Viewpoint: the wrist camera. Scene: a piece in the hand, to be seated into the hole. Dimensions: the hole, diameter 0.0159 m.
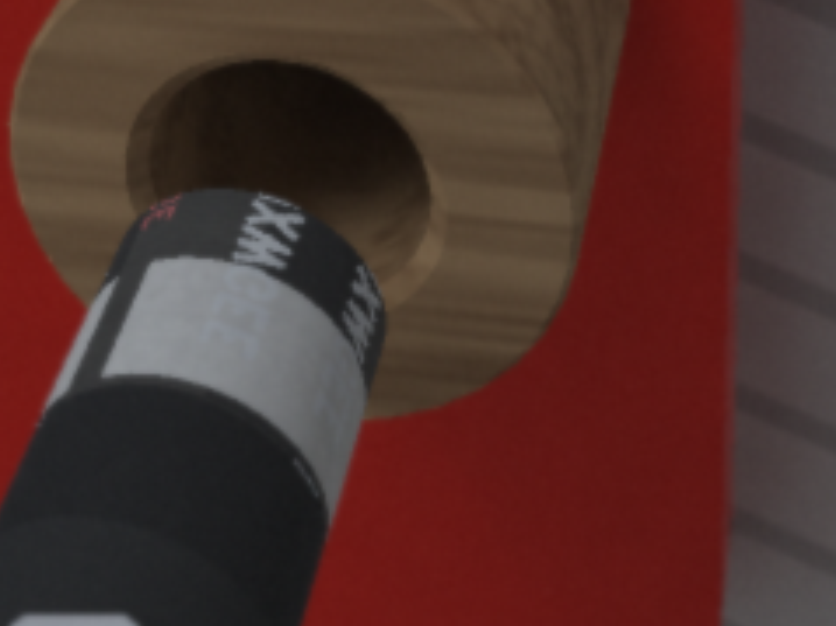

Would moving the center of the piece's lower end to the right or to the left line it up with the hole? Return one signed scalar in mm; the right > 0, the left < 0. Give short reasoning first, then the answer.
Tip at x=250, y=295, hole at x=282, y=194
Gap along the axis ≈ 8.7 mm
Pushed straight in, it lands at x=290, y=196
Its miss has a component of 7.4 px to the right
Scale that way ≈ 18.52 px/mm
Offset = 7.4 / 18.52 = 0.4 mm
Final answer: -0.4
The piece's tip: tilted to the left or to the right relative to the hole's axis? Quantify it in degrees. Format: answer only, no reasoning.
1 degree left
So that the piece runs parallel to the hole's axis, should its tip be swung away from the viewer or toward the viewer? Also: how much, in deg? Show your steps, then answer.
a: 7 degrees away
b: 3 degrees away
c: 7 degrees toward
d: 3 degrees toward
Tip at x=250, y=295
10 mm back along its center line: x=198, y=434
If it were straight, that would be at x=197, y=427
The difference has a component of 7.0 px away from the viewer
At about 15.29 px/mm, that's 7.0 / 15.29 = 0.5 mm
Its back end leans asin(0.5 / 10) = 3° that way, so its tip points toward the viewer
Final answer: b
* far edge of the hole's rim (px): x=241, y=297
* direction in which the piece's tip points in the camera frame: [0.30, -0.49, 0.82]
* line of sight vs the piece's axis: 44 degrees
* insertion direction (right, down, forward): [0.30, -0.45, 0.84]
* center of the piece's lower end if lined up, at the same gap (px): x=242, y=293
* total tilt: 3 degrees
